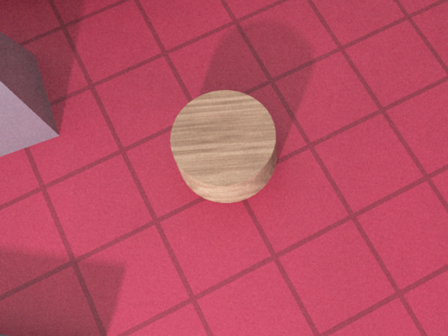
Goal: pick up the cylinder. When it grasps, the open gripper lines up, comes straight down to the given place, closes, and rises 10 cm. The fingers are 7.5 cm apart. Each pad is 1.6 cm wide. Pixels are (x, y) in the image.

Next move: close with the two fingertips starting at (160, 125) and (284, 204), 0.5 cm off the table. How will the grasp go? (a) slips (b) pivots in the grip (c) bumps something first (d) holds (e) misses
d
